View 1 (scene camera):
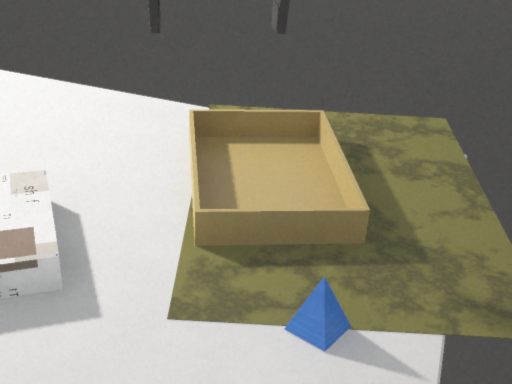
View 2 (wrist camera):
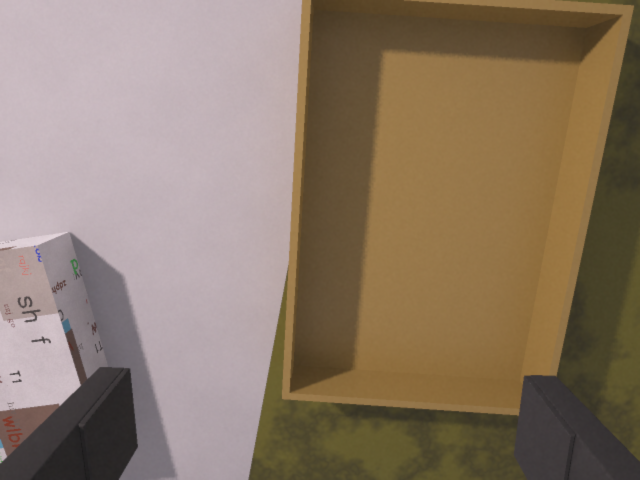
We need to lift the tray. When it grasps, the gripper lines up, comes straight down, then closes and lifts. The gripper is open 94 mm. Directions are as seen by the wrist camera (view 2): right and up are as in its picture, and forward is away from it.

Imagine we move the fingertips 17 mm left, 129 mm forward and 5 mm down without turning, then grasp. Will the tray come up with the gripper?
No.

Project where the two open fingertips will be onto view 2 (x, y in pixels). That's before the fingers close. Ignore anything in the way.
(199, 328) and (380, 331)

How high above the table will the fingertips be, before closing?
37 mm

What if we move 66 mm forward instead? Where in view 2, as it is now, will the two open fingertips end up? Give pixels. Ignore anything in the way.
(201, 347) and (446, 351)

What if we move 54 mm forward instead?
(192, 354) and (453, 359)

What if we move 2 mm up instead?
(134, 401) and (518, 409)

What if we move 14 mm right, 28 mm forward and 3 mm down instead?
(217, 383) and (525, 389)

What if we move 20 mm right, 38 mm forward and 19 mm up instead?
(242, 310) and (532, 314)
